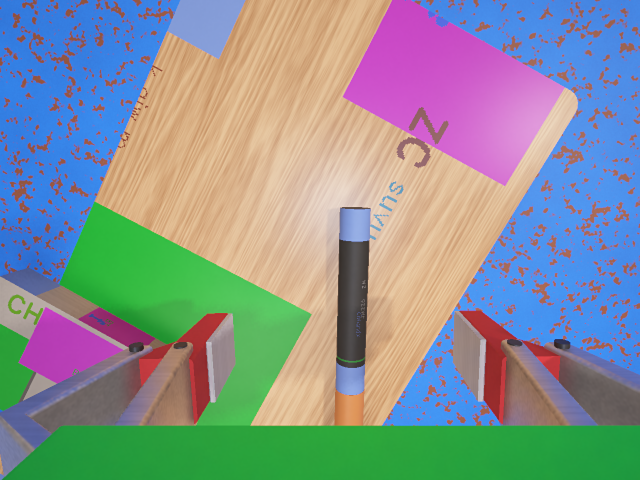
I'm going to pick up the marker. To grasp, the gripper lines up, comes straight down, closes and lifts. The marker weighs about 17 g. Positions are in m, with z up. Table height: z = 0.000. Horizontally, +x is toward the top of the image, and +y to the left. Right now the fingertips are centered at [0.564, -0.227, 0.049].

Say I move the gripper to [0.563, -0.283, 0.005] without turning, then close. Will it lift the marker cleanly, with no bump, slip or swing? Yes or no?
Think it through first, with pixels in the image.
Open fingertips: [356, 309] and [533, 307]
Their height above the table: 0.005 m
Way in: a finger hits the marker at [353, 295].
Answer: No

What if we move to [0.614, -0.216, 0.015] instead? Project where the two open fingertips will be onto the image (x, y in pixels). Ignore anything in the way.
[226, 217] and [415, 213]

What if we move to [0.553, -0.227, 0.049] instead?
[235, 363] and [451, 361]

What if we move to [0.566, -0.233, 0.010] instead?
[264, 306] and [442, 304]

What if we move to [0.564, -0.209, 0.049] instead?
[193, 338] and [410, 336]
